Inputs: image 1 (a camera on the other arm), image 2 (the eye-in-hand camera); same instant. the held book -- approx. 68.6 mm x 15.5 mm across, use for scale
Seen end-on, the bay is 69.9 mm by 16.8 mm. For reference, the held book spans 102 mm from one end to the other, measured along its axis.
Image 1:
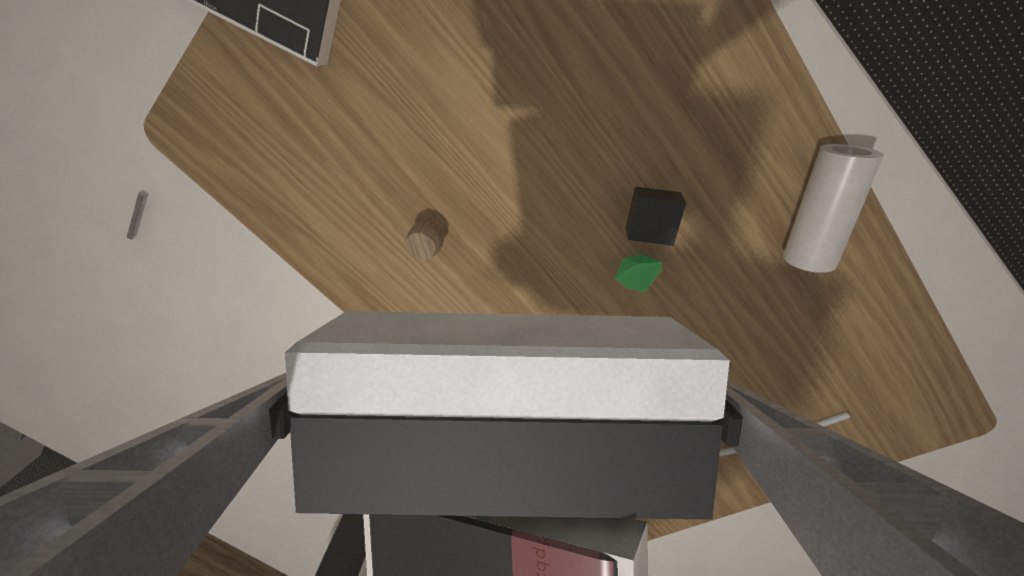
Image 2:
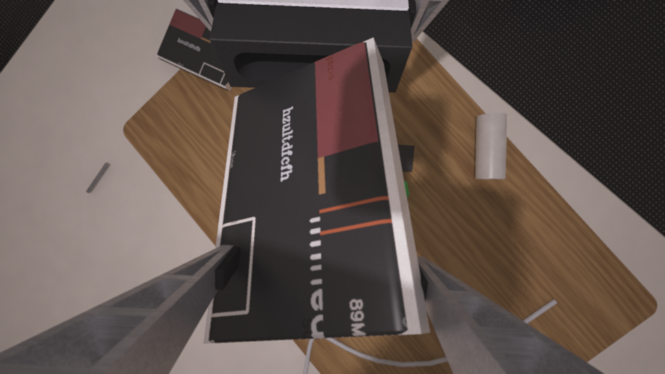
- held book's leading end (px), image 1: [489, 503]
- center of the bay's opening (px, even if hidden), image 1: [505, 475]
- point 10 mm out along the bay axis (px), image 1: [504, 514]
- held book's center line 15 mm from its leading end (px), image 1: [492, 565]
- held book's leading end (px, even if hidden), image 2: [304, 81]
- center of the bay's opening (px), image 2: [312, 69]
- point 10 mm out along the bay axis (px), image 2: [312, 87]
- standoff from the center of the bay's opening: 7.1 mm
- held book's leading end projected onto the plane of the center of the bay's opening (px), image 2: [305, 68]
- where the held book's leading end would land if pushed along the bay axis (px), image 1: [490, 475]
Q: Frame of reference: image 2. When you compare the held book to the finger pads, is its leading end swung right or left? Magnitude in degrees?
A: left, 6 deg
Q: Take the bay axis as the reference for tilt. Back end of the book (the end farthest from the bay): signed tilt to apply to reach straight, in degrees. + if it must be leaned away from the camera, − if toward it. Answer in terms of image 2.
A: 6°
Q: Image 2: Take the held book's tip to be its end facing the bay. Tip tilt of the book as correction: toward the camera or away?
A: As correction, the tip should be tilted 6° toward the camera.
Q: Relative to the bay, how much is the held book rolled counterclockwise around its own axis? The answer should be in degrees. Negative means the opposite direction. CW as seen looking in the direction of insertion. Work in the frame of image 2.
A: +27
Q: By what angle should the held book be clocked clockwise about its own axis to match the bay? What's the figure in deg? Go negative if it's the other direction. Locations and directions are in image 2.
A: +27
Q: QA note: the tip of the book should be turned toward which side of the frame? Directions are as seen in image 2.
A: Right
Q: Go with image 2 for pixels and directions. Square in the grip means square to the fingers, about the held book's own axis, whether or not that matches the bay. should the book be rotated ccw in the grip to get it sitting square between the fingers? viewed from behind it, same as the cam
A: no
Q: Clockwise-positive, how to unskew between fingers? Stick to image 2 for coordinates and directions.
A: +28°
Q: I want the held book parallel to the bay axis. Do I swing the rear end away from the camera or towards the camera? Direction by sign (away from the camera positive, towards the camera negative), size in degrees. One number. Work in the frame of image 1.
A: +6
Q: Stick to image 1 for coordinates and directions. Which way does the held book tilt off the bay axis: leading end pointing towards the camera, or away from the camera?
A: away
